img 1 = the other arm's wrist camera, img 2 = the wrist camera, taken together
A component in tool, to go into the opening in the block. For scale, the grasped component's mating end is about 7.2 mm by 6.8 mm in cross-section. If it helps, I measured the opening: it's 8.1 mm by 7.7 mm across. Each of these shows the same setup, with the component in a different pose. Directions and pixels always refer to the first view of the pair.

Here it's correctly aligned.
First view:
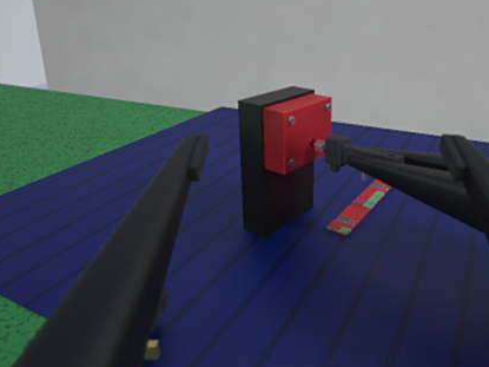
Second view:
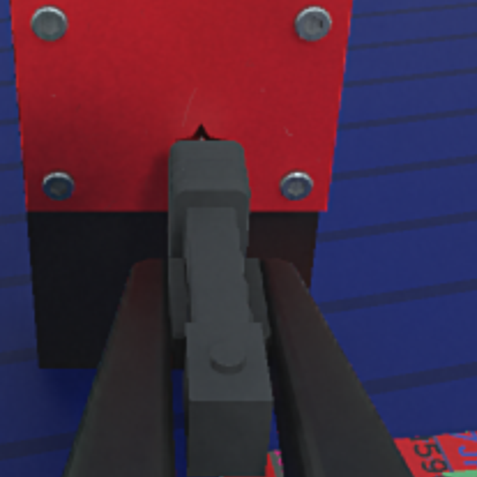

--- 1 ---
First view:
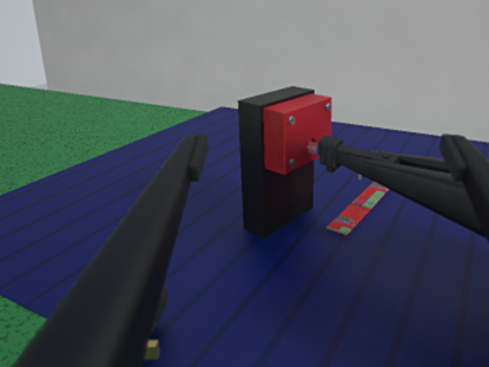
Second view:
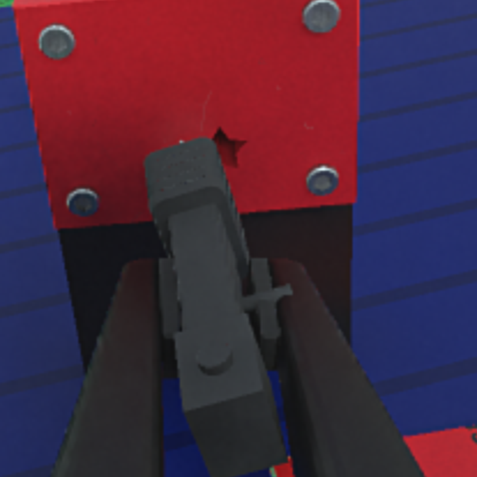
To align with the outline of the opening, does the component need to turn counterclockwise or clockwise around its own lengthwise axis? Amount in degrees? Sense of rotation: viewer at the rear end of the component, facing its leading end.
Clockwise, 12.0°
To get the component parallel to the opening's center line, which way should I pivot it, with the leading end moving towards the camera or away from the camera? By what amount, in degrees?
Away, 2.8°
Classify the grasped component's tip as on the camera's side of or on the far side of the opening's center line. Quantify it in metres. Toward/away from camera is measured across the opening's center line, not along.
Camera's side, 0.0047 m
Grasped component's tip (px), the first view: [309, 146]
